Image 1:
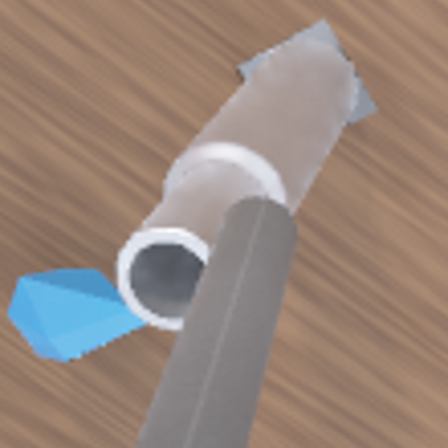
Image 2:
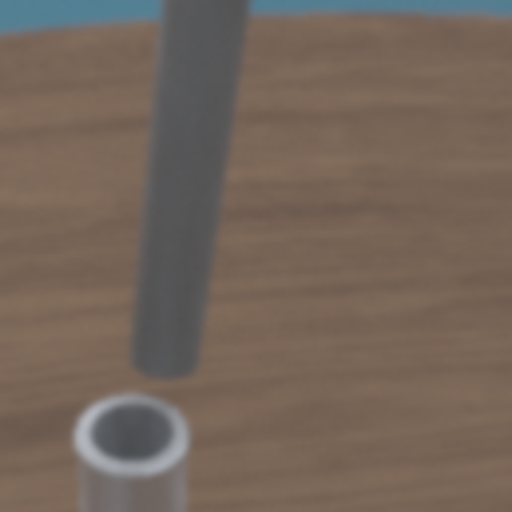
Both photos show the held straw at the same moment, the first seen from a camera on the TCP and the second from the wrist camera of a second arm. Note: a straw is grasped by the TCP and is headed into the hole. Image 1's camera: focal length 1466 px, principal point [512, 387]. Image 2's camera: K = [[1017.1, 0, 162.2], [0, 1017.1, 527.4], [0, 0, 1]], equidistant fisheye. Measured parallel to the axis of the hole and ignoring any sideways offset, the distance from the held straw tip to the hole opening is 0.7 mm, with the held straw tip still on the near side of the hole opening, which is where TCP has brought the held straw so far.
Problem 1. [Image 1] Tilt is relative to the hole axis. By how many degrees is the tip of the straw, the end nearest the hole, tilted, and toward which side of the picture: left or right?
6° to the left
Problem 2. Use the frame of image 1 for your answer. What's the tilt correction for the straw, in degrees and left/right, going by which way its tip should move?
6° right
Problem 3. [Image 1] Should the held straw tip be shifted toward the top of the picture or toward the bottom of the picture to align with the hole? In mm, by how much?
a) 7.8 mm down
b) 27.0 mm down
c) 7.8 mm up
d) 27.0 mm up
a
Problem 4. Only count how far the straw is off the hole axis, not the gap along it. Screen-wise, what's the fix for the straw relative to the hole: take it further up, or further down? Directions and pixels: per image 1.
Take it further down on the screen.
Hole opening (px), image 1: [169, 281]
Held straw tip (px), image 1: [259, 233]
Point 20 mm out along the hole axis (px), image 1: [129, 337]
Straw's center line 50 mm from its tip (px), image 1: [210, 391]
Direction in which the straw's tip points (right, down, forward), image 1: [-0.05, -0.44, 0.90]
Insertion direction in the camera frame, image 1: [0.06, -0.44, 0.90]
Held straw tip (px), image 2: [163, 358]
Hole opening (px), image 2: [132, 431]
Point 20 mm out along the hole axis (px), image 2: [130, 320]
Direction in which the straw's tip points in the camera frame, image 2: [-0.09, 0.69, 0.72]
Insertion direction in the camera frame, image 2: [-0.01, 0.64, 0.77]
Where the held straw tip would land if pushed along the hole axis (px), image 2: [163, 361]
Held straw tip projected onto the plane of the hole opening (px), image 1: [260, 231]
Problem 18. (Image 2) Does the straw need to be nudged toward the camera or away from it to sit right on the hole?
Toward it
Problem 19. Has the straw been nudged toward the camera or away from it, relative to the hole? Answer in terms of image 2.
Away from it
